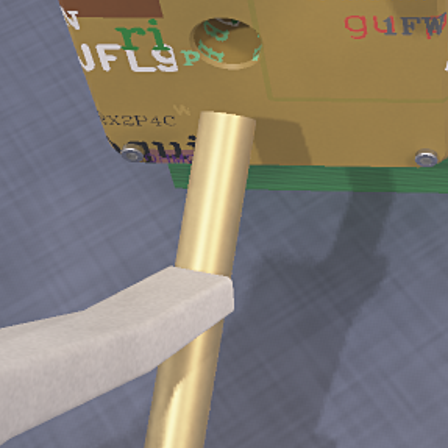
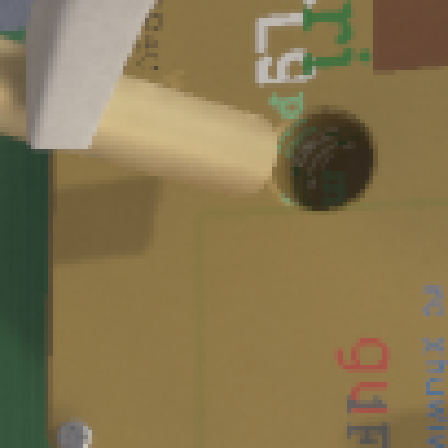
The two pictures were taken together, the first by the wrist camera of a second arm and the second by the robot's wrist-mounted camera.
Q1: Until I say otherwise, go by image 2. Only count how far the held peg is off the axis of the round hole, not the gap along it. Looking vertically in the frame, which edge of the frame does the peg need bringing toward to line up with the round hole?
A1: The top edge
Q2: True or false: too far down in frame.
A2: True
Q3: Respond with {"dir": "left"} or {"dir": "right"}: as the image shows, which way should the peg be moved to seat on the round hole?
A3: {"dir": "right"}
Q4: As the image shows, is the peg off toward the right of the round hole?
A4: No
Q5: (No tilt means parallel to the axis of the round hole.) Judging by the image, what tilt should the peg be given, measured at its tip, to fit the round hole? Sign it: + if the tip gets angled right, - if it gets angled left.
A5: -32.2°
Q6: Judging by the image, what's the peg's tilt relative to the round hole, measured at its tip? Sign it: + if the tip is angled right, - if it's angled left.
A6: 32.2°
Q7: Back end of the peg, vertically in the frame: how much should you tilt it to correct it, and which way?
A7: 7.8°, down
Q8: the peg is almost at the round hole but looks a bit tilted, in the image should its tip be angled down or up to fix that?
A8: its tip should be angled up.
